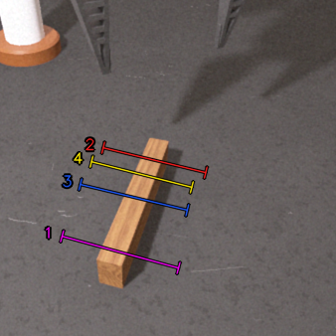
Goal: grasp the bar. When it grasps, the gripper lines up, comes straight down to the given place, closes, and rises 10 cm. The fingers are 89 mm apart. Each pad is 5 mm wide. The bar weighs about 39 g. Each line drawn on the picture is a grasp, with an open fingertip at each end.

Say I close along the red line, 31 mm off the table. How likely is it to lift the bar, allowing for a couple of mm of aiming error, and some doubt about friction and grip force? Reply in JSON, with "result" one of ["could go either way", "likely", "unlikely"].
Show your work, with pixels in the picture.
Open fingertips: [103, 147] and [205, 172]
Way in: clear.
Between the pads: nothing. They close 3 mm short of it.
Answer: {"result": "unlikely"}
